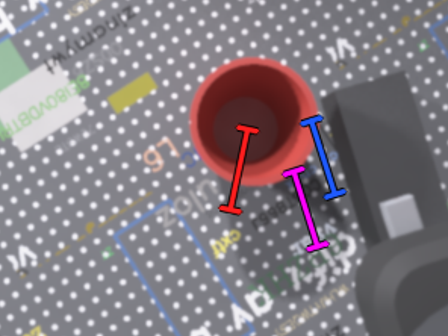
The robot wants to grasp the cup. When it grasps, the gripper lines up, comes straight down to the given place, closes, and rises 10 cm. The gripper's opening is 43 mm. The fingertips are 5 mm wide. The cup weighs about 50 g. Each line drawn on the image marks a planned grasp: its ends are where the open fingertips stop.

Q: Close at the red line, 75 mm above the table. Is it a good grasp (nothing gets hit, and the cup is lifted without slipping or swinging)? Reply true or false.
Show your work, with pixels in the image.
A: Open fingertips: [230, 209] and [247, 129]
Way in: clear.
The fingers overlap it by 9 mm from their tips.
Width at the pads: 3 mm
Once gripped, the pads press on it head-on.
Weight: about 50 g
Center of mass: [249, 125], 31 mm horizontally from the middle of where it's gripped
The pads can hold that.
Answer: true
